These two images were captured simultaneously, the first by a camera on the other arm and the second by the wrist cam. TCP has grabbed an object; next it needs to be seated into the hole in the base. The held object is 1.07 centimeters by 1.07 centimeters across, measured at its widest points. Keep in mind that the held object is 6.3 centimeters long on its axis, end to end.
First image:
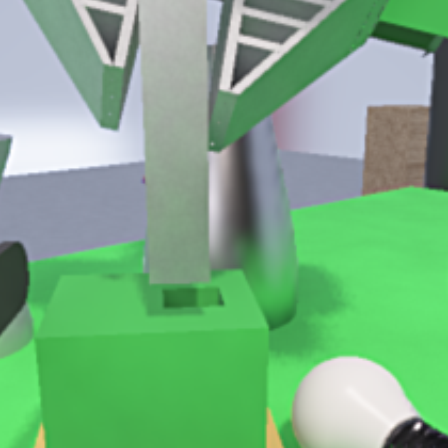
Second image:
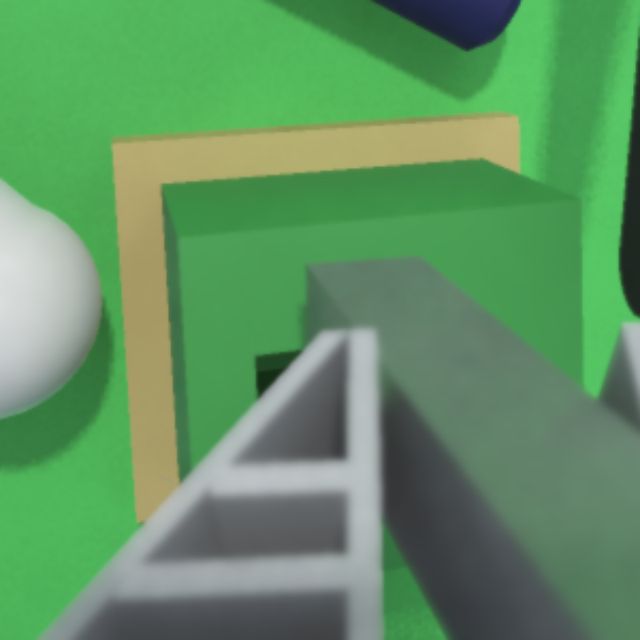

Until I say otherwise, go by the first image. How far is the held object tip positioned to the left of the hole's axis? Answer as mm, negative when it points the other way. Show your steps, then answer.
Leading end at (179,274), hole at (192,297)
Gap along the axis ≈ 8.4 mm
Pushed straight in, it lands at (180,317)
Its miss has a component of 12.5 px left
Scale that way ≈ 5.07 px/mm
Offset = 12.5 / 5.07 = 2.5 mm
=> 2.5

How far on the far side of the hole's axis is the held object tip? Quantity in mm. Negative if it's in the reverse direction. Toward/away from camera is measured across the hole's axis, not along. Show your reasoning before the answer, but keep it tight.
The first image: leading end at (179,274), hole at (192,297)
The second image: leading end at (363,316), hole at (319,406)
Let g be the gap along the axis, d the offset away from the first image's camera, and s the offset to the right in the first image
s ≈ -2.5 mm
In the first image it looks 4.2 mm out along the axis: 0.95 g + 0.33 d = 4.2
In the second image it looks -5.0 mm out along the axis: 0.4 g + 0.82 d - 0.41 s = -5.0
Solving: g = 8.4 mm, d = -11.4 mm
=> -11.4

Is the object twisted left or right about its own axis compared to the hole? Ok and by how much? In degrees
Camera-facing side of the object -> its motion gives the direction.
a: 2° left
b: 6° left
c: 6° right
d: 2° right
a

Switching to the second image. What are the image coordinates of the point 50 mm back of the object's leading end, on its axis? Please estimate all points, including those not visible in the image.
(600,603)

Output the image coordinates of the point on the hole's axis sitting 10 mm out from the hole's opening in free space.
(340,445)

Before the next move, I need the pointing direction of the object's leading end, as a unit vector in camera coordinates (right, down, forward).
[-0.32, -0.10, 0.94]

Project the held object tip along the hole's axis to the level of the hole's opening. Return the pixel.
(344,293)
